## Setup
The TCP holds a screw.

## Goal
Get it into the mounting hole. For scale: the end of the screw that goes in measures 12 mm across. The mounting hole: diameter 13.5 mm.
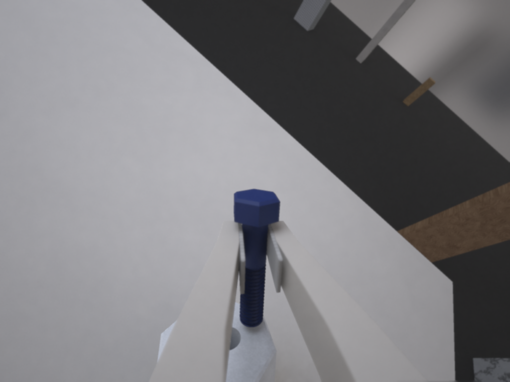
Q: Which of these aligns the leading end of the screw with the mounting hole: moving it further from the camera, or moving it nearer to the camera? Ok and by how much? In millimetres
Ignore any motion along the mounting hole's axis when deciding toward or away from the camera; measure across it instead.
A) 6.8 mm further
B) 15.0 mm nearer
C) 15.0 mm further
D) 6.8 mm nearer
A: D
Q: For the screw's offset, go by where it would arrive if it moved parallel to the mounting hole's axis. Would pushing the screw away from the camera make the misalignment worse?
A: Yes
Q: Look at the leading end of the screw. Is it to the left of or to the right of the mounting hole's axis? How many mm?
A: 11.9 mm right
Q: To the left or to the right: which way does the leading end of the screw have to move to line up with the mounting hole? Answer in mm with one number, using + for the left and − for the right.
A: 11.9
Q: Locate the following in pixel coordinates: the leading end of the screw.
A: (251, 318)
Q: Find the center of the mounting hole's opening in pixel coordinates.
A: (226, 338)
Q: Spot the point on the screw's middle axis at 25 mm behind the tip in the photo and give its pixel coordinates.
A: (253, 275)
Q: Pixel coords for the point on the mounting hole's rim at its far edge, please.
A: (227, 326)
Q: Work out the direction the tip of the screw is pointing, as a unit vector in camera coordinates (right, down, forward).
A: [-0.04, 0.96, 0.28]
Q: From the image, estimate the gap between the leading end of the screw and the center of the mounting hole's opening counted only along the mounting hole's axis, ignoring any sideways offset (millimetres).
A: 4.5
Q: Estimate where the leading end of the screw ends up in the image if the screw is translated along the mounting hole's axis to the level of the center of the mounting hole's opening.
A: (251, 325)
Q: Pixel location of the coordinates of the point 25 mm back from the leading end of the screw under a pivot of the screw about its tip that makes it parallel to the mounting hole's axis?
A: (252, 275)
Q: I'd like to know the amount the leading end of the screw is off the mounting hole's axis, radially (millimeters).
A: 13.7
